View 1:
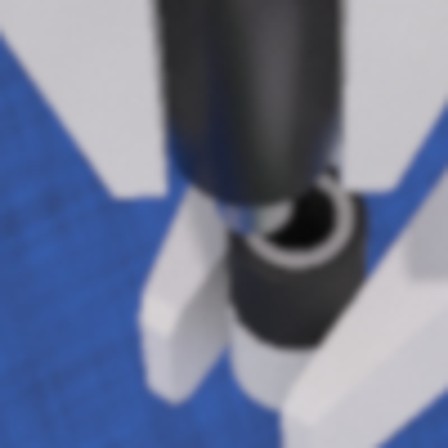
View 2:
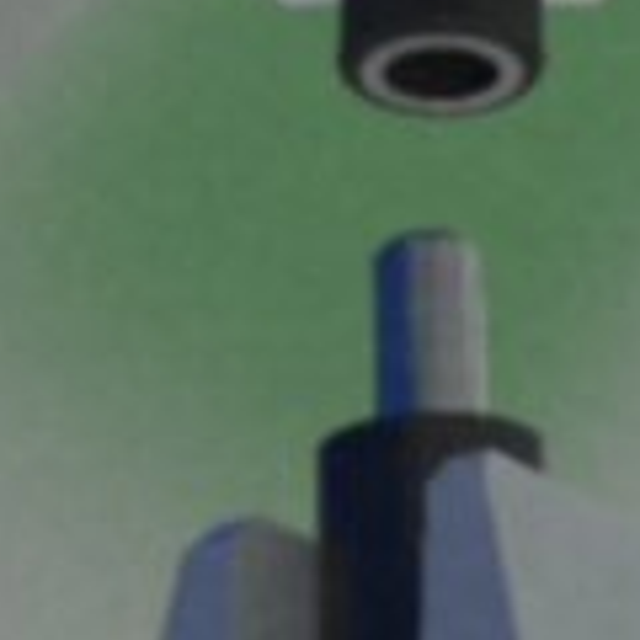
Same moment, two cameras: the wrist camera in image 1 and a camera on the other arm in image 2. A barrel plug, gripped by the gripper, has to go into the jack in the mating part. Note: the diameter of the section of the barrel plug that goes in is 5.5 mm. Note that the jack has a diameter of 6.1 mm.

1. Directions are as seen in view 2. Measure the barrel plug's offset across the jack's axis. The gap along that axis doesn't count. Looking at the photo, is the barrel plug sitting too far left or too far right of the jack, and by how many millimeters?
Too far left, 1 mm

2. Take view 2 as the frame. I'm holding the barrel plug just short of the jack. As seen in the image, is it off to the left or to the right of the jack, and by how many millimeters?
To the left, 1 mm

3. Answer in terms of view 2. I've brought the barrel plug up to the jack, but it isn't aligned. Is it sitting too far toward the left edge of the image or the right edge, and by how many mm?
The left edge, 1 mm

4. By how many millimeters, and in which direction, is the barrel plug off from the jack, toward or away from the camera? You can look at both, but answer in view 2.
4 mm away from the camera
